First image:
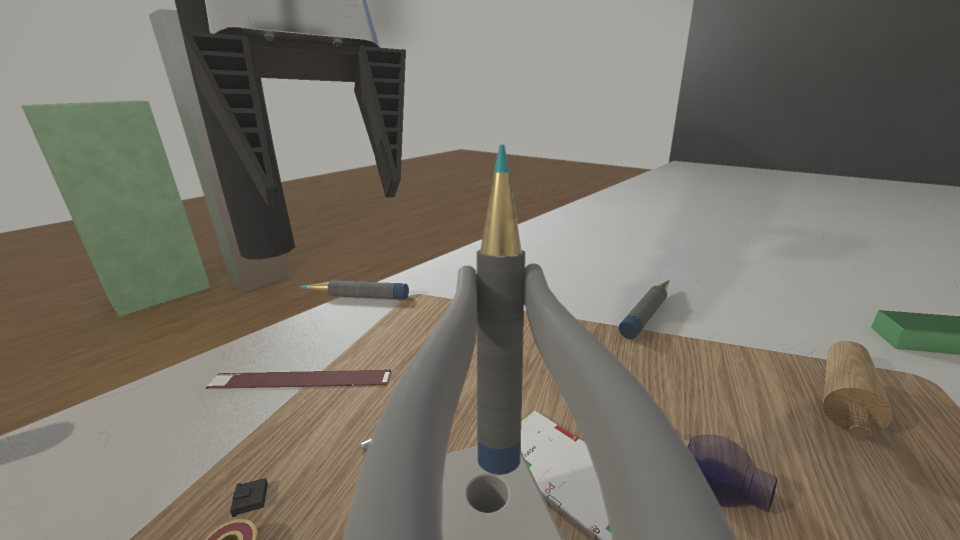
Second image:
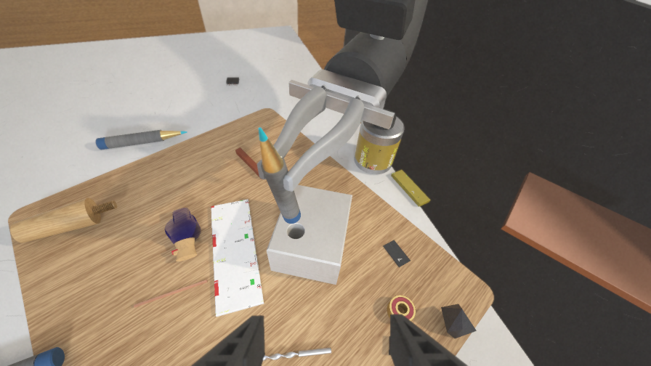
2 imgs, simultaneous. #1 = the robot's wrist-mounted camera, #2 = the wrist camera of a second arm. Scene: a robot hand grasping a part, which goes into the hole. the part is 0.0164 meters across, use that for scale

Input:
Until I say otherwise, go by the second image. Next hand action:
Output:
Swing the part's upper end 7 degrees right and 8 degrees away from the camera, pivoting on its bottom. Shift the part 2.6 mm right and 4.3 mm toward the camera. Then guide it straight in.
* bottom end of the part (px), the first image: [498, 461]
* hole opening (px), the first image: [487, 492]
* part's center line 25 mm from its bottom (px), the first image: [499, 402]
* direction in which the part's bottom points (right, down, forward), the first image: [0.00, 0.97, 0.23]
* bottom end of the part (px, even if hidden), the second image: [292, 215]
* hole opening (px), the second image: [295, 230]
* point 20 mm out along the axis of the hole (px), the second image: [295, 219]
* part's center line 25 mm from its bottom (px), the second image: [287, 203]
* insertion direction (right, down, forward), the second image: [-0.05, 0.64, 0.76]
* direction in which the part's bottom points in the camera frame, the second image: [0.06, 0.52, 0.85]
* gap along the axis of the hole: 19.7 mm
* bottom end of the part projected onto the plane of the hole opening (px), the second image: [292, 227]
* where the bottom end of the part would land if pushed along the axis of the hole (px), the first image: [499, 496]
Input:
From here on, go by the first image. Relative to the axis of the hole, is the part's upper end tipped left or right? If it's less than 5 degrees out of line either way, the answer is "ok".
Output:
ok
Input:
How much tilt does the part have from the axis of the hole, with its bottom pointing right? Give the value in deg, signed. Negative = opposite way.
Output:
-1
